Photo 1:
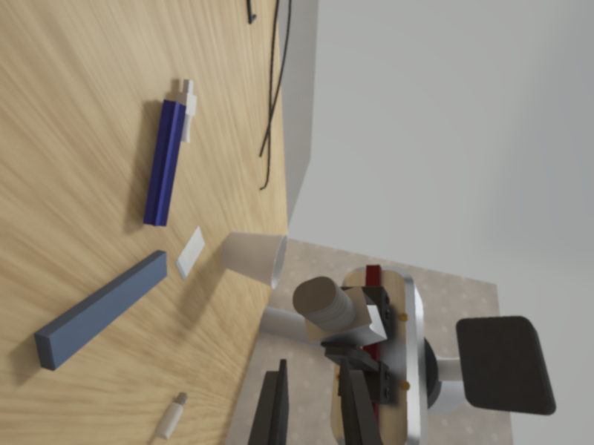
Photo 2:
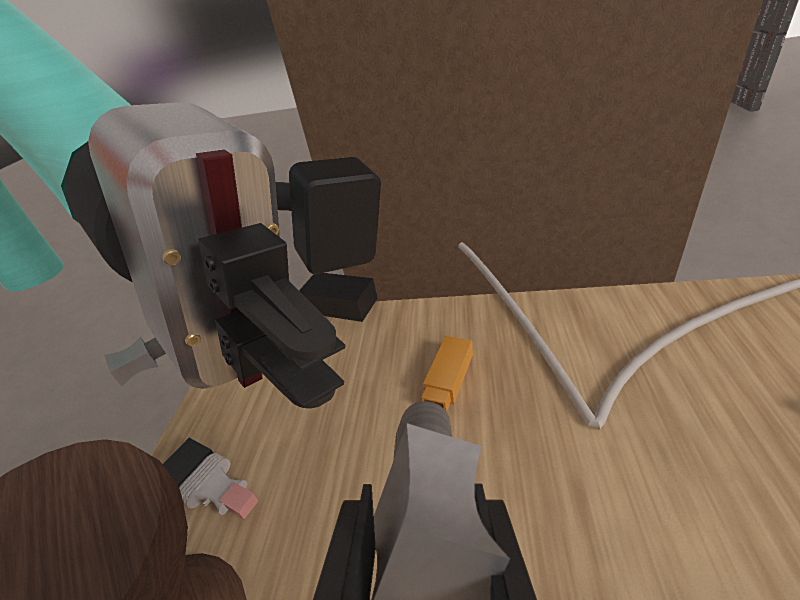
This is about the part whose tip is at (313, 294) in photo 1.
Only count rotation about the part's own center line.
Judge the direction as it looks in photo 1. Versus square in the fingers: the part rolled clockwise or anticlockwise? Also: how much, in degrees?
Anticlockwise, 20 deg
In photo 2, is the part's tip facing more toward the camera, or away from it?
Away
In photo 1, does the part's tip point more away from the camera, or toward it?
Toward
